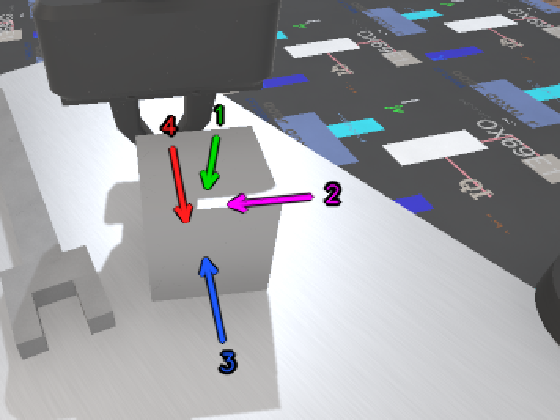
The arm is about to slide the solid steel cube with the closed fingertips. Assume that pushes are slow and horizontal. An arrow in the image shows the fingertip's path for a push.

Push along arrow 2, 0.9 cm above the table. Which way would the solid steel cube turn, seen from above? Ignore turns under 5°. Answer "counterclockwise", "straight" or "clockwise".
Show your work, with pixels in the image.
The push goes from (310, 196) to (231, 204).
In the image, it goes mostly left.
The center of mass is at (201, 213). Projected to the push's height, it's at (201, 243).
The push's line passes above the center of mass.
Pushing left, above the center of mass, turns it counterclockwise.
Answer: counterclockwise
